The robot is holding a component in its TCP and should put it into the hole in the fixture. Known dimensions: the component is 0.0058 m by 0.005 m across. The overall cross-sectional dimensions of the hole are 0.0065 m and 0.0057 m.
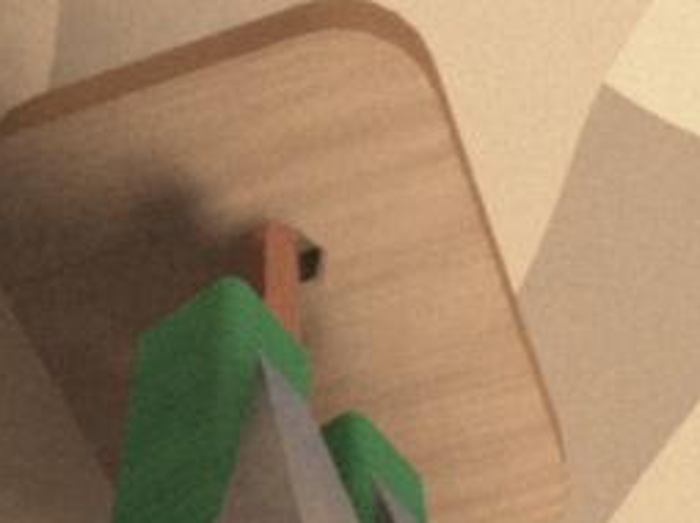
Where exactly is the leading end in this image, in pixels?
[271, 243]

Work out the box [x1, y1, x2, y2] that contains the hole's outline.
[259, 235, 320, 290]

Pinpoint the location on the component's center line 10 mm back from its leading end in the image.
[270, 294]

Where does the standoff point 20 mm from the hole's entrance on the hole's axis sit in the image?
[275, 379]

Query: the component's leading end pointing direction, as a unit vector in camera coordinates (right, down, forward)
[0.00, -0.55, 0.83]

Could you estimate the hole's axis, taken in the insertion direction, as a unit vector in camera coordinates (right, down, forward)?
[0.06, -0.58, 0.81]

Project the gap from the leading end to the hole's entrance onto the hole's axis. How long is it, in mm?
1.4 mm

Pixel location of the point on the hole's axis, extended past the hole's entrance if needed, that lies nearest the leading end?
[288, 270]

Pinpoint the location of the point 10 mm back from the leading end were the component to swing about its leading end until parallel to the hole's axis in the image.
[263, 298]

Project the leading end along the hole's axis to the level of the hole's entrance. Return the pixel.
[272, 235]

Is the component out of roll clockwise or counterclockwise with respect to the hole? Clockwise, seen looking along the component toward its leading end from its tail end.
counterclockwise

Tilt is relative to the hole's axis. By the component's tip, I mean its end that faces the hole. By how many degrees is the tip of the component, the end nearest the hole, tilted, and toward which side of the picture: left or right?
3° to the left

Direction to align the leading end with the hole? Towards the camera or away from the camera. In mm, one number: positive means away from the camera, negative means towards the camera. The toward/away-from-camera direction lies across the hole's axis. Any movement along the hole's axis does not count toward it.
2.8

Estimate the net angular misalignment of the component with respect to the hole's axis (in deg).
4°
